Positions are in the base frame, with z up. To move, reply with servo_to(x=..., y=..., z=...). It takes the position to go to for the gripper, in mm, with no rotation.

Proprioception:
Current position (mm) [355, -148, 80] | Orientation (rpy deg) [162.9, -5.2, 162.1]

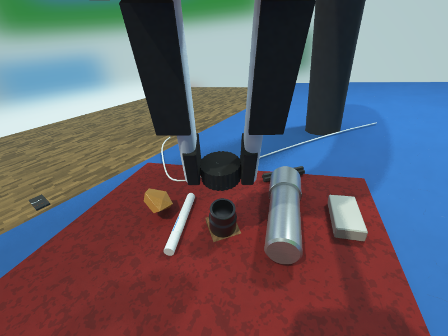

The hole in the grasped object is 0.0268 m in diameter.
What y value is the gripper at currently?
-148
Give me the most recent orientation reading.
[162.9, -5.2, 162.1]
